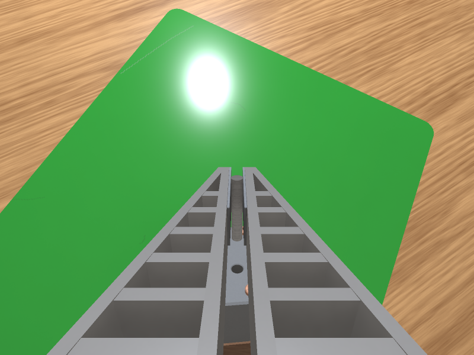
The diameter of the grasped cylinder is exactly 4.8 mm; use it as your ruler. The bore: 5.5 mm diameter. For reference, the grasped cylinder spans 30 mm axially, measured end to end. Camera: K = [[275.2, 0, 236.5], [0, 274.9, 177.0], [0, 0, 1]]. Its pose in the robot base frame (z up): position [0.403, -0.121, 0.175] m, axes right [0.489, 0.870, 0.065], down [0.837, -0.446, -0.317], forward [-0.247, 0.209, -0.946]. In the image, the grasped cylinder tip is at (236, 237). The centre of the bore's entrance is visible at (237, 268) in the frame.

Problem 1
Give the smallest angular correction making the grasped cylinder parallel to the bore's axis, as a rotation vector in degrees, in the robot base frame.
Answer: [0, 0, 0]

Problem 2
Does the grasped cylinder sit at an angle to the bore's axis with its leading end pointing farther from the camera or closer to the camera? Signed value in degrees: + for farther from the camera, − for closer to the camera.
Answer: 0

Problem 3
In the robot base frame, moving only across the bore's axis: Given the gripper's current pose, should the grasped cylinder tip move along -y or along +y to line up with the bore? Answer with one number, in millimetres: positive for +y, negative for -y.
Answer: -0.5

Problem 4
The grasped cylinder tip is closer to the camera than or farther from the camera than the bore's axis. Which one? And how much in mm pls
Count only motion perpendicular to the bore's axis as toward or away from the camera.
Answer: farther, 1.6 mm

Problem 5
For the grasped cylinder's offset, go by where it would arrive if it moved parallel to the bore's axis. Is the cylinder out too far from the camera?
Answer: Yes

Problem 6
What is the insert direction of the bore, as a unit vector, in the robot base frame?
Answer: [0.64, -0.31, -0.70]

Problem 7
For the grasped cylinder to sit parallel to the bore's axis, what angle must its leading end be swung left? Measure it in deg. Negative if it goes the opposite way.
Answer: 0

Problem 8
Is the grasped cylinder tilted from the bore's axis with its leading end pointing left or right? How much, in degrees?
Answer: 0°

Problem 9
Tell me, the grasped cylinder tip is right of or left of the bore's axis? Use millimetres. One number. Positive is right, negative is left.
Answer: -0.1

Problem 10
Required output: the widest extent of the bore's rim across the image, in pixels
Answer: 12 px

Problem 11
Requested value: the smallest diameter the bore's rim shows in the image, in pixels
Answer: 9 px

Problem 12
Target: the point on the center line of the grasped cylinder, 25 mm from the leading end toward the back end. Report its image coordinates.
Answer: (236, 188)

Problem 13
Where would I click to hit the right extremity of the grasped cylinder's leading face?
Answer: (242, 237)

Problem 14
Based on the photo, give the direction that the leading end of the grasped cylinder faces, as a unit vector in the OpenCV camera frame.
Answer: [0.00, 0.90, 0.44]

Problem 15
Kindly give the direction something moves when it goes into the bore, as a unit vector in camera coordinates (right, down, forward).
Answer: [0.00, 0.90, 0.44]

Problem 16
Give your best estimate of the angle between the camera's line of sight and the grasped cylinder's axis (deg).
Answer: 51°

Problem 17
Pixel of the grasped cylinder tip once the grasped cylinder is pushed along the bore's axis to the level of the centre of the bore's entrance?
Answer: (236, 265)
